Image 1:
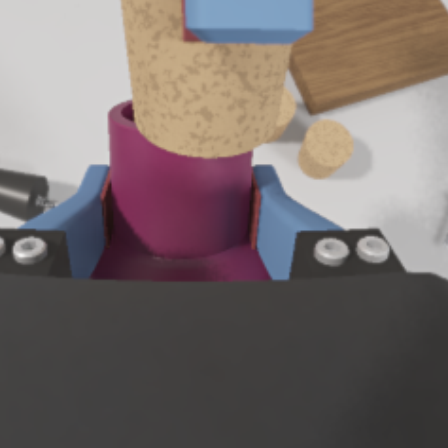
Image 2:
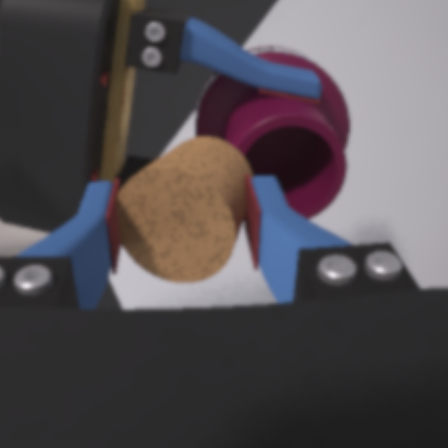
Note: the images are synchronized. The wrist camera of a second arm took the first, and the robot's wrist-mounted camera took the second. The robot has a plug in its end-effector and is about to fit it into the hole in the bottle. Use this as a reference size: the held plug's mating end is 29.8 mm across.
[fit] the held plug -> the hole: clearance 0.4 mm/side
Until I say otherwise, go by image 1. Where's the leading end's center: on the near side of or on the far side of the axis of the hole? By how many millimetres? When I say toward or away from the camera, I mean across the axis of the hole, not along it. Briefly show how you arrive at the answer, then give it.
Image 1: leading end at [205, 115], hole at [181, 110]
Image 2: leading end at [207, 181], hole at [289, 172]
Let g be the gap along the axis, d the offset away from image 1's camera, and s the offset to the right in image 1
s ≈ 5.5 mm
In image 1 it looks -1.0 mm out along the axis: 0.96 g + 0.26 d - 0.01 s = -1.0
In image 2 it looks -23.8 mm across the axis (right is positive): 0.83 d - 0.56 s = -23.8
Solving: g = 5.8 mm, d = -25.0 mm
Answer: 25.0 mm to the near side
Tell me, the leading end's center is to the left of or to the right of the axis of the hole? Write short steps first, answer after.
Leading end at [205, 115], hole at [181, 110]
Gap along the axis ≈ 5.8 mm
Pushed straight in, it lands at [205, 142]
Its miss has a component of 24.1 px right
Scale that way ≈ 4.38 px/mm
Offset = 24.1 / 4.38 = 5.5 mm
Answer: Right
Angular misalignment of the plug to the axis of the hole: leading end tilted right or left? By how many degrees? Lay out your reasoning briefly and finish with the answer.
Leading end at [205, 115]
10 mm back along its center line: [207, 69]
If it were straight, that would be at [206, 65]
The difference has a component of 0.8 px right
At about 5.27 px/mm, that's 0.8 / 5.27 = 0.2 mm
Its back end leans asin(0.2 / 10) = 1° that way, so its leading end points left
Answer: 1° left
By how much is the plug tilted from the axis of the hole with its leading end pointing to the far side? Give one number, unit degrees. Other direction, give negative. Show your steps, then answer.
If it were straight, the plug would be seen about 74° from end-on
It's seen about 59° from end-on
Its back end leans 74 - 59 = 15° to the near side, so its leading end points to the far side
Answer: 15
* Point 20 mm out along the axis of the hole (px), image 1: [180, 31]
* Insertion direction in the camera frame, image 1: [0.02, 0.94, 0.33]
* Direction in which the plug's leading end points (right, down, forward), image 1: [0.02, 0.82, 0.58]
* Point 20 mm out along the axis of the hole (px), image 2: [299, 201]
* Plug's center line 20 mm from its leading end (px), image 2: [186, 209]
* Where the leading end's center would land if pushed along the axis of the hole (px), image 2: [207, 173]
